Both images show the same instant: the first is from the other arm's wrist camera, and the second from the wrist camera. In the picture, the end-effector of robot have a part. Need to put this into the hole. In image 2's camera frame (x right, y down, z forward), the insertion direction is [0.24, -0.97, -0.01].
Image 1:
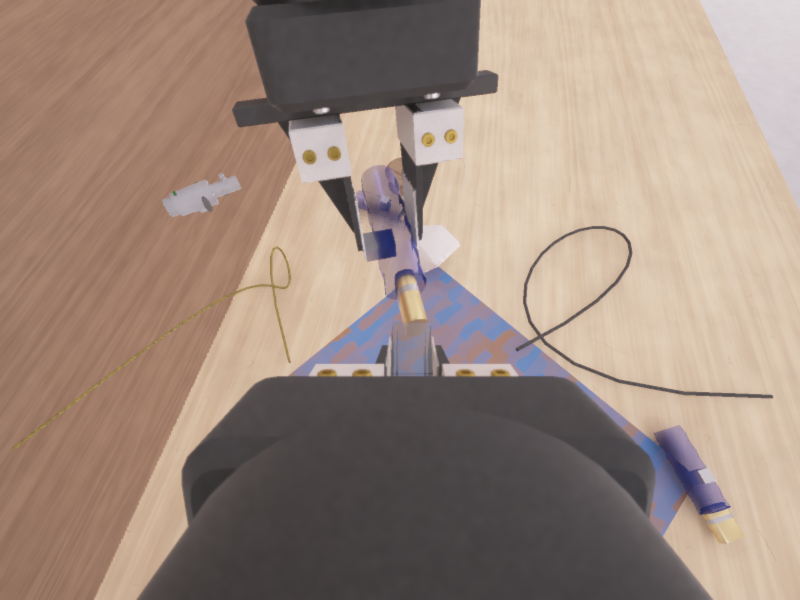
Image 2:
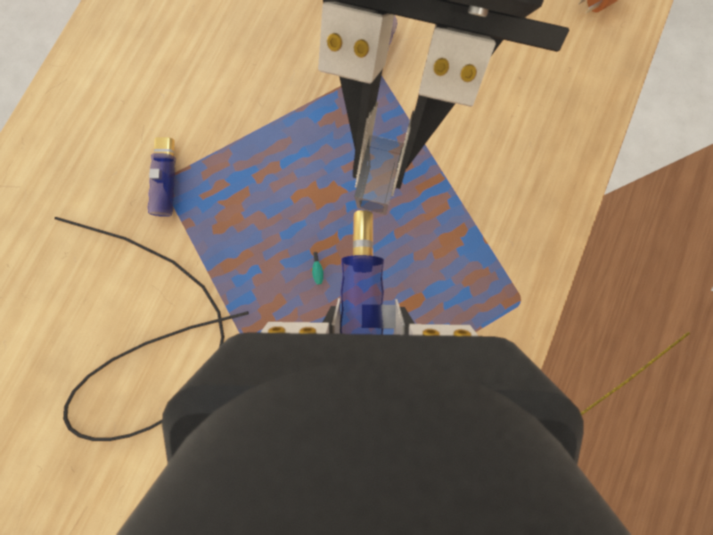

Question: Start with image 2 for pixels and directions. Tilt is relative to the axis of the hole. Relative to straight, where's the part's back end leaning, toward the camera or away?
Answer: It's leaning toward the camera.
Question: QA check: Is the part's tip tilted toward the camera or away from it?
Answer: The tip is tilted 12° away from the camera.
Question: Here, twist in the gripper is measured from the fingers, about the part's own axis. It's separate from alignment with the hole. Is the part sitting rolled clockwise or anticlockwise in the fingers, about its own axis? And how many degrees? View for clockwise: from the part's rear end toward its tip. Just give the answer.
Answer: 0°
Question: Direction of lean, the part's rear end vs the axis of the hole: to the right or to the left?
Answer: Right
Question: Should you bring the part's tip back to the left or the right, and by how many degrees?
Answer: The right, 12°
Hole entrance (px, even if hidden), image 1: [411, 340]
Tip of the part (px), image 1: [416, 328]
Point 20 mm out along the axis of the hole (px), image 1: [410, 298]
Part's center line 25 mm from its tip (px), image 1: [402, 274]
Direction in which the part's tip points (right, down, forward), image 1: [0.23, 0.88, -0.42]
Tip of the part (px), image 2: [363, 218]
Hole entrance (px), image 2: [371, 206]
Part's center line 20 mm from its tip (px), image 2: [362, 264]
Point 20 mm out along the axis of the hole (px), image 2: [360, 252]
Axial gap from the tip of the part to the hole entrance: 6 mm
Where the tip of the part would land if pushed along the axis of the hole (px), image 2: [366, 205]
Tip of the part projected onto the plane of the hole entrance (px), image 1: [416, 340]
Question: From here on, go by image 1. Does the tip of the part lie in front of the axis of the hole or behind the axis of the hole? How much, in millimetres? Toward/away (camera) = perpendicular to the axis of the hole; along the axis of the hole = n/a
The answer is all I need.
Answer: 0 mm
